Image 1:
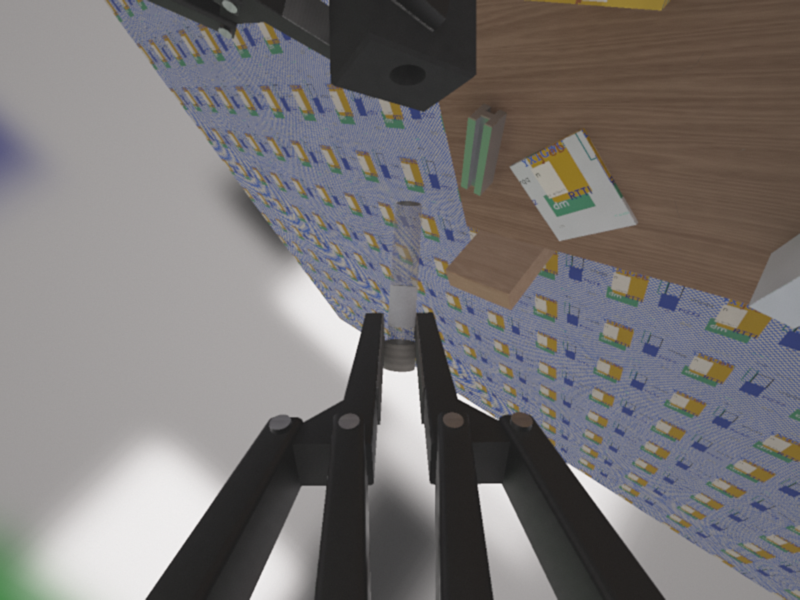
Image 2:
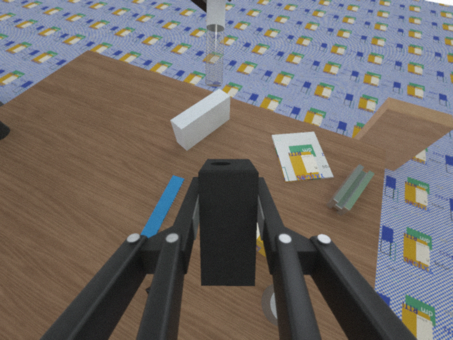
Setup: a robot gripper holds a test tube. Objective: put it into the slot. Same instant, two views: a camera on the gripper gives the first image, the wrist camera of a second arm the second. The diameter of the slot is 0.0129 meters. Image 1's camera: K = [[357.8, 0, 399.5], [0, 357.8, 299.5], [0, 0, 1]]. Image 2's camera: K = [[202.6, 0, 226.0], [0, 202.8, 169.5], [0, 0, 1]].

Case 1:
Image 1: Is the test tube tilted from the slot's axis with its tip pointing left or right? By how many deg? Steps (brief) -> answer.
Tip at (408, 203)
50 mm back along its center line: (400, 345)
If it were straight, that would be at (409, 346)
The difference has a component of 9.4 px left
At about 2.81 px/mm, that's 9.4 / 2.81 = 3.3 mm
Its back end leans asin(3.3 / 50) = 4° that way, so its tip points right
Answer: 4 degrees right
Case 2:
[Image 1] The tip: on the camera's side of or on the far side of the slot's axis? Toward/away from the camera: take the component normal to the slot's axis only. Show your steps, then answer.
Image 1: tip at (408, 203), slot at (407, 75)
Image 2: tip at (213, 85), slot at (220, 163)
Let g be the gap along the axis, d the offset away from image 1's camera, and s the offset to the right in image 1
s ≈ 0.0 mm
In image 1 it looks 37.6 mm out along the axis: 0.88 g + 0.48 d = 37.6
In image 2 it looks -3.8 mm across the axis (right is positive): 0.86 d - 0.51 s = -3.8
Solving: g = 45.1 mm, d = -4.4 mm
Answer: Camera's side
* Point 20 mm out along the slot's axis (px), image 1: (408, 133)
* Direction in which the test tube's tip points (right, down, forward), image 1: [0.06, -1.00, -0.07]
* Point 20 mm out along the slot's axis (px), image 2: (220, 131)
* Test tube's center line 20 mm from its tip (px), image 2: (214, 46)
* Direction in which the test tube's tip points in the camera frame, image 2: [-0.05, 0.97, 0.25]
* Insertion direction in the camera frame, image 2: [0.00, 0.98, 0.20]
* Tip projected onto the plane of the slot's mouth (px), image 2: (214, 164)
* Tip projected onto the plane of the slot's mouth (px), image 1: (407, 68)
